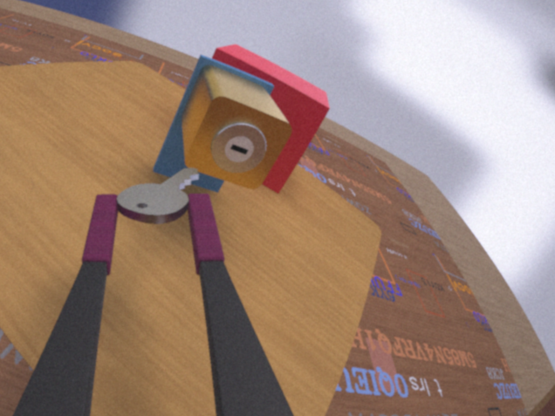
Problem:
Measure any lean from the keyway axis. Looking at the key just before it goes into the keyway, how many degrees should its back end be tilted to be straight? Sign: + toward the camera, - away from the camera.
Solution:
-19°

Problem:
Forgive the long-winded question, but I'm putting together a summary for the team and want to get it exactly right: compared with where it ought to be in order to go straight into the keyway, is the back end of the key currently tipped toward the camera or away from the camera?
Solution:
Toward

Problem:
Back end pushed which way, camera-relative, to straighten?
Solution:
Away from the camera.

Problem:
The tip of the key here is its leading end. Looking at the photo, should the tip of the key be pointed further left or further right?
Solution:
It should be pointed further left.

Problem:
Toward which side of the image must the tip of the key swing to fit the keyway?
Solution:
Left

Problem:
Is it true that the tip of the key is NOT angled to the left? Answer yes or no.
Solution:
yes

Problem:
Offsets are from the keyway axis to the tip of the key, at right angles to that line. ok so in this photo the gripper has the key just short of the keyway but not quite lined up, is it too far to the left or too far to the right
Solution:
too far to the left

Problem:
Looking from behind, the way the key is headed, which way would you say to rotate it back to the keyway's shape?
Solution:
Clockwise.
